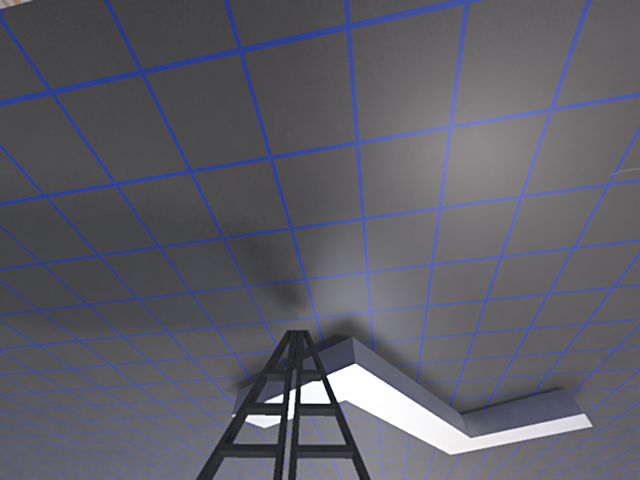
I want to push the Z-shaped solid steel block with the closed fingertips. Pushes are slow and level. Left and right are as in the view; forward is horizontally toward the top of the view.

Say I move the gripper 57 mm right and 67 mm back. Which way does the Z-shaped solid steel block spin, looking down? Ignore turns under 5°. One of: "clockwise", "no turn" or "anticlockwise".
no turn

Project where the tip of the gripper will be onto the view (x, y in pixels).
(399, 400)

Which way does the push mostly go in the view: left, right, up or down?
right
